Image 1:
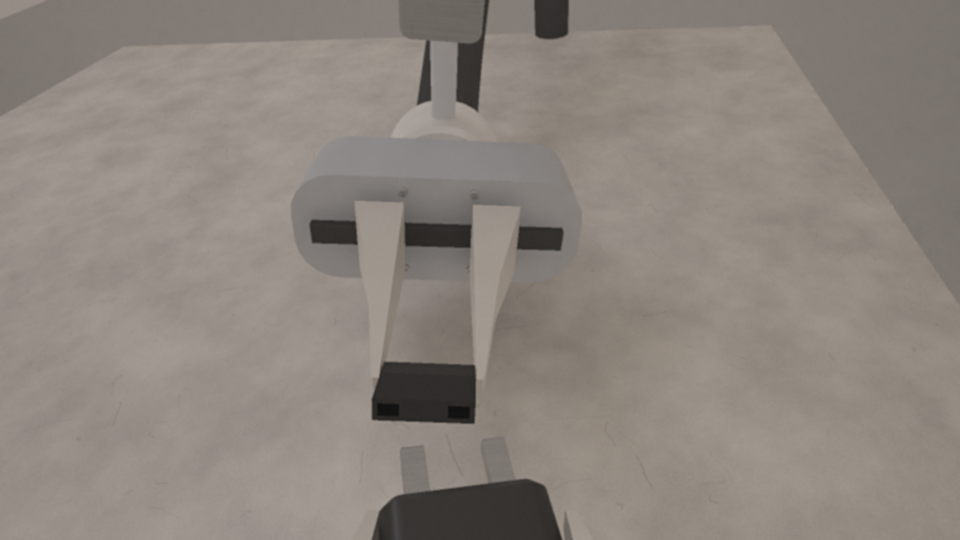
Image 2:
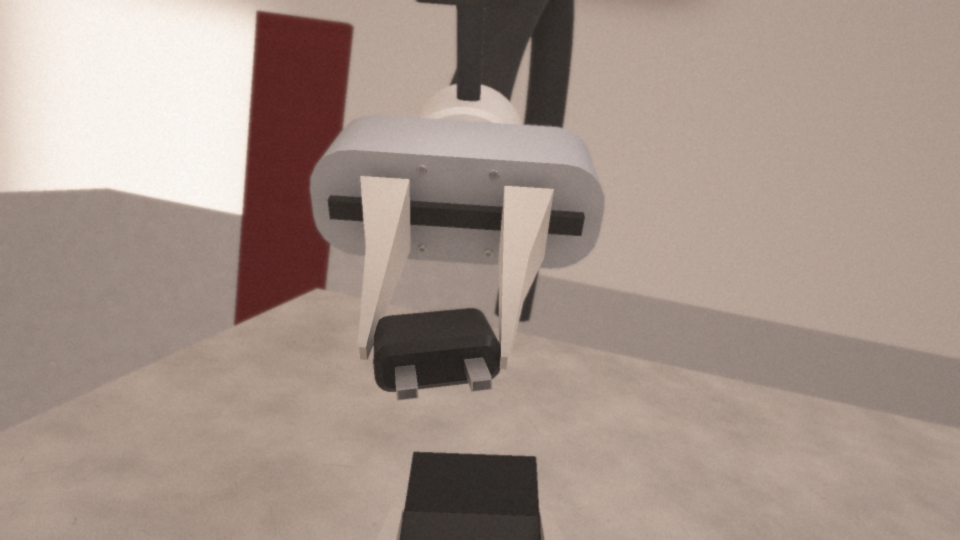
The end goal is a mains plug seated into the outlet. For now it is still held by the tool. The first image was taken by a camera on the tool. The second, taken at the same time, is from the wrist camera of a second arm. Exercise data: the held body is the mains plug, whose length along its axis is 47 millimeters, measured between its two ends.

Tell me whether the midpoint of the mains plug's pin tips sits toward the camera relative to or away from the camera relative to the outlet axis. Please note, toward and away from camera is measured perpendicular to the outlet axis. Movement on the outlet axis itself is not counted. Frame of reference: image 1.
Toward

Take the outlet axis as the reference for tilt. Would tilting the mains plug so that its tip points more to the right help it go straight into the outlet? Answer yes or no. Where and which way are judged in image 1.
yes

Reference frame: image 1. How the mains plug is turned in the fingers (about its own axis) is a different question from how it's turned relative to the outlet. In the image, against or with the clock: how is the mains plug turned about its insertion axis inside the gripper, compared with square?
with the clock

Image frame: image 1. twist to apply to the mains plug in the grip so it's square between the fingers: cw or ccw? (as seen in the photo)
ccw

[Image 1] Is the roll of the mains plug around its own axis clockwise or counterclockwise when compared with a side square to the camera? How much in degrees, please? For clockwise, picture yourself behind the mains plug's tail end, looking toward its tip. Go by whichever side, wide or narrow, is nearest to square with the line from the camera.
Clockwise, 11 degrees

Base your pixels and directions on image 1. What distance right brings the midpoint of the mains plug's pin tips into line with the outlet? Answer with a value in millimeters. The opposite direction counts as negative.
-9.4

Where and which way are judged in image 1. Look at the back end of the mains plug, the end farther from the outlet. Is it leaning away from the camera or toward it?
Away

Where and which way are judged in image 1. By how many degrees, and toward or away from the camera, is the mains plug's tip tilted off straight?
20 degrees, toward the camera.
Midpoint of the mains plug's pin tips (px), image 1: (452, 445)
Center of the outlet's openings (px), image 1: (423, 411)
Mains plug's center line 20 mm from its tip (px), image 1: (465, 516)
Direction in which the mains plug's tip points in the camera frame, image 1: [-0.20, -0.62, 0.76]
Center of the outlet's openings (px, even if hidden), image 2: (474, 462)
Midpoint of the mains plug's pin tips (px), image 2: (445, 389)
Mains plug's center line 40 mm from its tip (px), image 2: (432, 337)
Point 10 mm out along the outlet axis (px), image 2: (476, 431)
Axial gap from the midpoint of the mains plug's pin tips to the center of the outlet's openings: 21.7 mm
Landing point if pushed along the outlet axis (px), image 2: (437, 453)
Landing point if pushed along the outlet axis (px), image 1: (455, 402)
